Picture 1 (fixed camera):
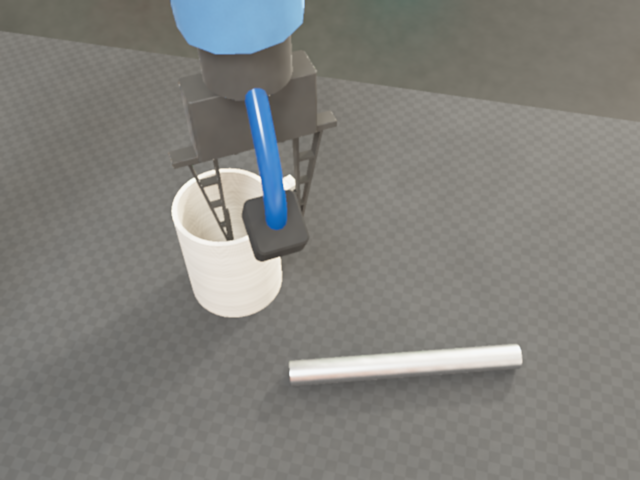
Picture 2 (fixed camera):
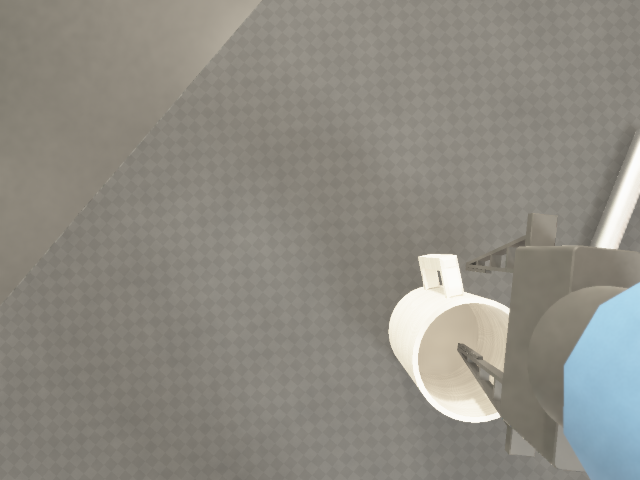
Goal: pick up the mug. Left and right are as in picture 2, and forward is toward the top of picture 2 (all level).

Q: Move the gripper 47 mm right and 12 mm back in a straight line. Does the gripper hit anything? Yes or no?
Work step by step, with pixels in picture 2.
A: Path of the gripper's tip: (464, 306) to (528, 322)
Height above the table: 59 mm to 59 mm
After 28 mm, a finger hits the mug at (524, 387).
Answer: Yes
